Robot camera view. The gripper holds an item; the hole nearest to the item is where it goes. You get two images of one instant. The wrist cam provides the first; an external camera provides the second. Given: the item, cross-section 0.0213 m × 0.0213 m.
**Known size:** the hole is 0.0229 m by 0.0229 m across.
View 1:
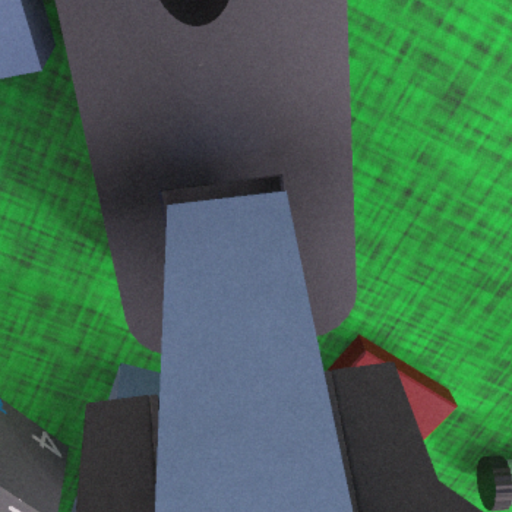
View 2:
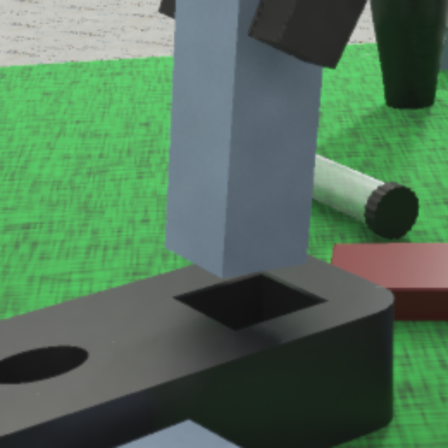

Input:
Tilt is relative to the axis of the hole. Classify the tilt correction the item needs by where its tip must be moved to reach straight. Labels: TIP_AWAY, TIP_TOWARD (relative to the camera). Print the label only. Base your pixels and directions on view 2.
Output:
TIP_AWAY
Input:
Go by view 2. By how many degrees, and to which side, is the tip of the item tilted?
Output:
6° to the left
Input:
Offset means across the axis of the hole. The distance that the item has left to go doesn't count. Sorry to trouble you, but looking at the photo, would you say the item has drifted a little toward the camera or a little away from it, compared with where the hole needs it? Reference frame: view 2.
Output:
toward
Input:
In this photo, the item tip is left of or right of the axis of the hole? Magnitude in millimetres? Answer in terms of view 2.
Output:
Left, 2.6 mm
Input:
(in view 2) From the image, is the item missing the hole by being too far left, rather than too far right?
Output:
Yes
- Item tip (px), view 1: (233, 249)
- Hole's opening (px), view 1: (227, 239)
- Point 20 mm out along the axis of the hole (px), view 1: (234, 286)
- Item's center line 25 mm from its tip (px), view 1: (240, 330)
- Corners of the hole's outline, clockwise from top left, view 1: (161, 192), (280, 177), (289, 282), (179, 296)
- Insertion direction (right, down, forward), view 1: [-0.08, -0.54, 0.84]
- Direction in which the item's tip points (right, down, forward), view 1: [-0.06, -0.63, 0.78]
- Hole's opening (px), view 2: (249, 299)
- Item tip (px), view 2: (235, 255)
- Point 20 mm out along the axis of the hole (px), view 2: (245, 209)
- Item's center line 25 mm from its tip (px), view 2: (242, 137)
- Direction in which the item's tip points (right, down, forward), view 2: [-0.04, 0.91, 0.42]
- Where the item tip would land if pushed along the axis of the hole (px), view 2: (237, 301)
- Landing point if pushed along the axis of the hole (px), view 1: (229, 226)
